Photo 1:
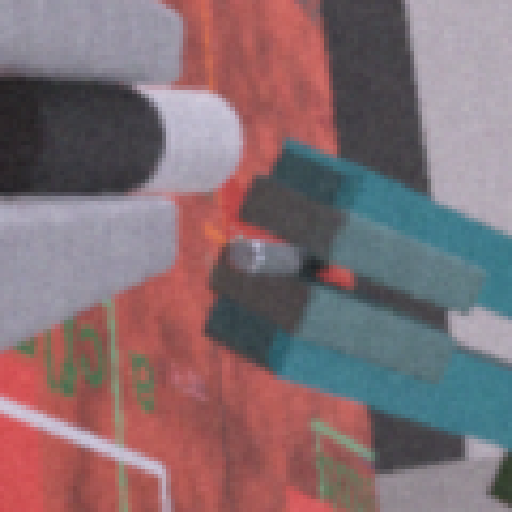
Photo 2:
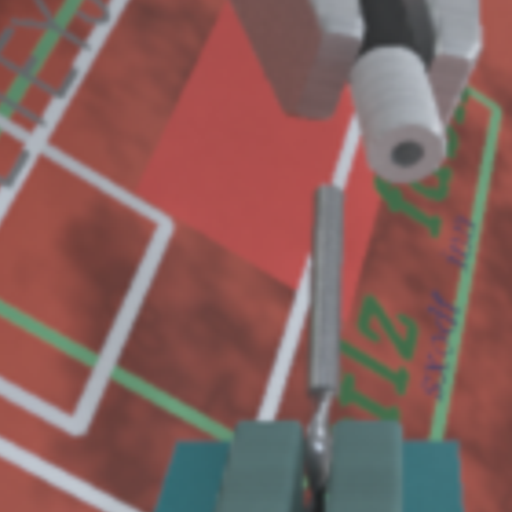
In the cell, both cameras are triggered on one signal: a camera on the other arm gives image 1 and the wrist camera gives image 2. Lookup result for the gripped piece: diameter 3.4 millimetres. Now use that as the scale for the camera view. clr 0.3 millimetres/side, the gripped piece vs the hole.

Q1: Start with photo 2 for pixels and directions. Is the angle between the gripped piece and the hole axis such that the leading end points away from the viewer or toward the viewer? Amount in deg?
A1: toward, 12°
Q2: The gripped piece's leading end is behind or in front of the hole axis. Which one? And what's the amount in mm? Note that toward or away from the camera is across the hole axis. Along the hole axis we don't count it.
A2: in front, 5.6 mm
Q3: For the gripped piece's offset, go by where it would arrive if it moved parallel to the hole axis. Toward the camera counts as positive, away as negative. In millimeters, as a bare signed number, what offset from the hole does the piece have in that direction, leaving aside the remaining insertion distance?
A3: 5.6
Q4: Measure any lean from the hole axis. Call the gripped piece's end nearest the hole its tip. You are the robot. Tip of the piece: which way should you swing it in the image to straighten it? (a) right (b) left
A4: b
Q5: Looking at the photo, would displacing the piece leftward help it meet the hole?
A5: No
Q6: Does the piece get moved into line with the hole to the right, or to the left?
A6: right
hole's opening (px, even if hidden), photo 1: [198, 142]
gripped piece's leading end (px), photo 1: [244, 255]
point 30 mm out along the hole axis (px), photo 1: [328, 146]
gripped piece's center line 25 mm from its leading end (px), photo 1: [283, 259]
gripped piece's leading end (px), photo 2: [329, 191]
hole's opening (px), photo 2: [407, 154]
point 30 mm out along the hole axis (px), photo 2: [458, 344]
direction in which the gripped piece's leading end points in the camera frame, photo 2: [0.00, -0.83, 0.56]
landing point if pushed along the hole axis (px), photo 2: [318, 136]
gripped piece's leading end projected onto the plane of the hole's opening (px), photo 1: [199, 259]
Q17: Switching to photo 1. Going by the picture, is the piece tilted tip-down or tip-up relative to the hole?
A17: tip-up
